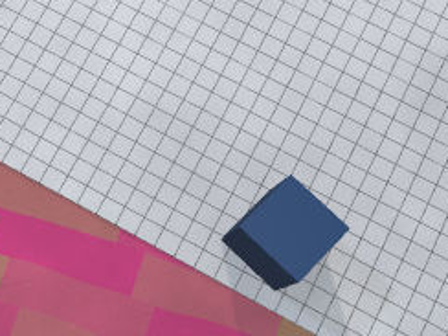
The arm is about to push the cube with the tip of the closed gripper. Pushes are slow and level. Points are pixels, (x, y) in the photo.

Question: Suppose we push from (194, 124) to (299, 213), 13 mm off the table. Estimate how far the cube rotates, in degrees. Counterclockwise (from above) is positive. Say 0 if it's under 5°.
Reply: -48
